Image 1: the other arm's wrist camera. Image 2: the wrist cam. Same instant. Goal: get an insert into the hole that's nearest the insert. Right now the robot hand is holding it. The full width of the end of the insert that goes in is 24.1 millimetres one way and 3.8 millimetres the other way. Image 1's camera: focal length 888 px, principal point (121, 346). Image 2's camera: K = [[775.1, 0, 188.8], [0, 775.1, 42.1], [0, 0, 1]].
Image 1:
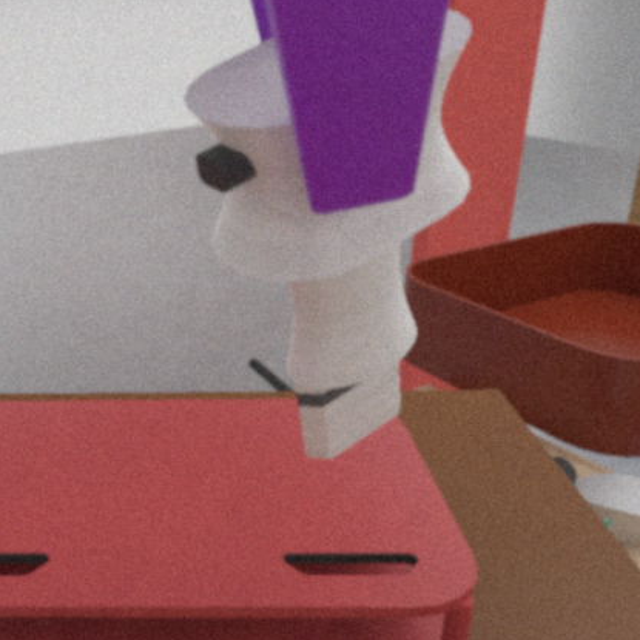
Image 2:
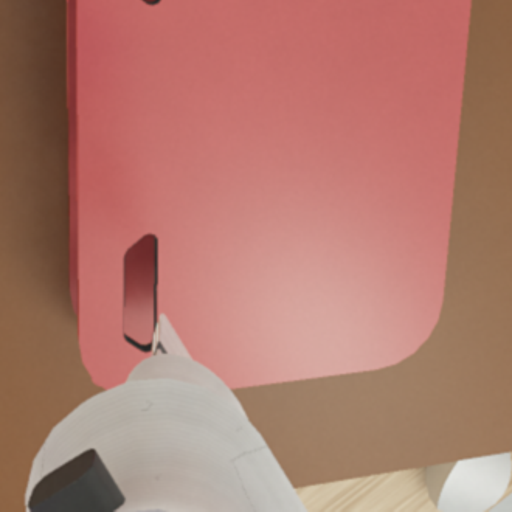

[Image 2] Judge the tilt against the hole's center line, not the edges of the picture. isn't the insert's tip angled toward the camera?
no
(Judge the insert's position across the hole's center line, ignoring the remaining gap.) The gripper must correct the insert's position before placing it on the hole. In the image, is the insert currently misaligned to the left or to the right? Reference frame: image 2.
To the right
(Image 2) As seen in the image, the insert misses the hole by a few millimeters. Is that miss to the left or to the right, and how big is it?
To the right, 4 mm
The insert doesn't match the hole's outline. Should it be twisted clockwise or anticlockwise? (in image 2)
clockwise
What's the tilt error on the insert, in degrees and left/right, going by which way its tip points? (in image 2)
9° right
